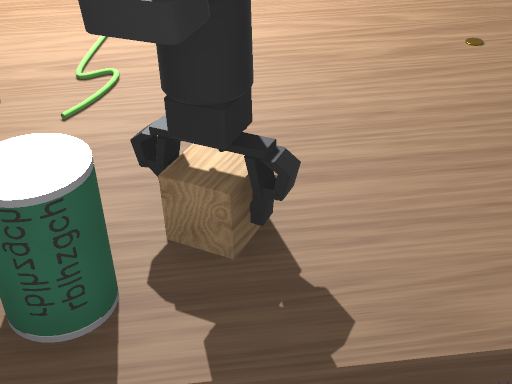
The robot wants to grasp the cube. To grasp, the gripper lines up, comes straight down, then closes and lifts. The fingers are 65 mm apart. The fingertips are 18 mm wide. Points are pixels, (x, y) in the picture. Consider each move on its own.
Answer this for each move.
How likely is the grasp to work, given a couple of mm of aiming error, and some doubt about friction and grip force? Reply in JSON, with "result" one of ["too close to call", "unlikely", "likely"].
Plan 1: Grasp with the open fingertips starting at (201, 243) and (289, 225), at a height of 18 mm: {"result": "unlikely"}
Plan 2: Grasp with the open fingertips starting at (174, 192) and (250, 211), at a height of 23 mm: {"result": "too close to call"}
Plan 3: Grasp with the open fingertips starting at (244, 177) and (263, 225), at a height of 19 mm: {"result": "unlikely"}
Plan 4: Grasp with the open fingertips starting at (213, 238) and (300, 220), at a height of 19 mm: {"result": "unlikely"}
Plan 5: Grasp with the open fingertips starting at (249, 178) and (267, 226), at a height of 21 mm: {"result": "unlikely"}
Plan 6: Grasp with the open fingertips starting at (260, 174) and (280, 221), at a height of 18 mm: {"result": "unlikely"}
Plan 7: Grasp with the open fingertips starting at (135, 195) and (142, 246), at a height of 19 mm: {"result": "unlikely"}
